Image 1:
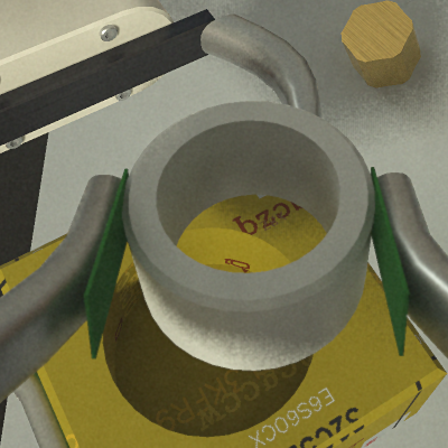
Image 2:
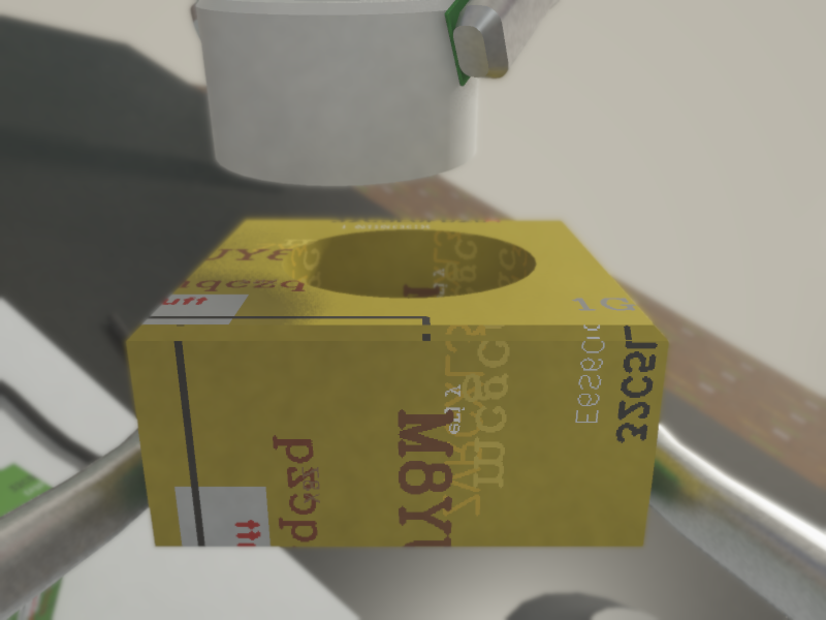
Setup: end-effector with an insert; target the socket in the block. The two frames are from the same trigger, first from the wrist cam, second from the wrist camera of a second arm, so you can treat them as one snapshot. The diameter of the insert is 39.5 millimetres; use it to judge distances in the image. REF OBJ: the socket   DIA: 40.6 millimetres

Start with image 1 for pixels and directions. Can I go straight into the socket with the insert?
Not yet. Tilt the insert's back end 3° right and 6° to the near side, pivoting on its leading end. Move the insert 7.9 mm left and 5.1 mm to the near side. Then guide it straight in.
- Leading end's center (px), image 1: (253, 261)
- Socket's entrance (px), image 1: (210, 324)
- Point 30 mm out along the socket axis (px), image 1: (206, 260)
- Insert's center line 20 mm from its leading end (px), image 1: (248, 197)
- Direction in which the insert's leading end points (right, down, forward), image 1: [0.02, 0.65, 0.76]
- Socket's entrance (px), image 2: (409, 258)
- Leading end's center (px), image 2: (347, 147)
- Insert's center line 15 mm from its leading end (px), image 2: (343, 43)
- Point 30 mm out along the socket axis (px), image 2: (408, 61)
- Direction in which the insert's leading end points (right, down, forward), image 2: [0.00, 0.89, 0.45]
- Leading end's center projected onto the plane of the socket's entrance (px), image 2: (350, 259)
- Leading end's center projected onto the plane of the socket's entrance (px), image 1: (251, 298)
